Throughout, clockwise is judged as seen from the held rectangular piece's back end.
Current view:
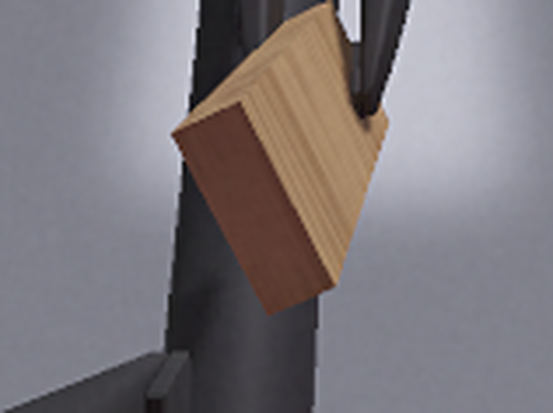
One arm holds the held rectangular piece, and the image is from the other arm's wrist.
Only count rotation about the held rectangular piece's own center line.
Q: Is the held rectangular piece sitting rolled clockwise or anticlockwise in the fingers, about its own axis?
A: Clockwise

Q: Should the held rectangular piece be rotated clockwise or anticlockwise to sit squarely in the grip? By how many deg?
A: 19 degrees anticlockwise
